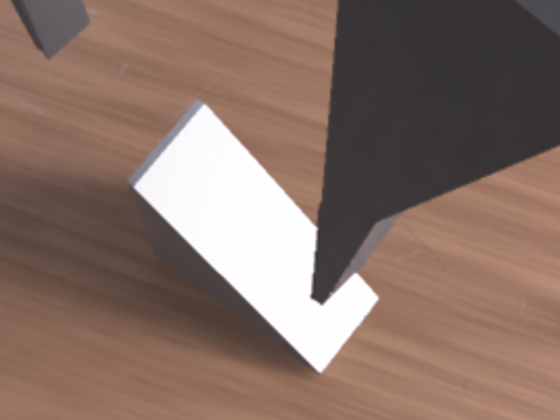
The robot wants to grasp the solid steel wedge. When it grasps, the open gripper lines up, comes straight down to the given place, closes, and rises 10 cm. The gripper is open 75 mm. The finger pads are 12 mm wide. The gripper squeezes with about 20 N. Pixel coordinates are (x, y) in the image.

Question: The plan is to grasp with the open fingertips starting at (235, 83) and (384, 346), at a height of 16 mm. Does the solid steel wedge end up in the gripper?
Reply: No
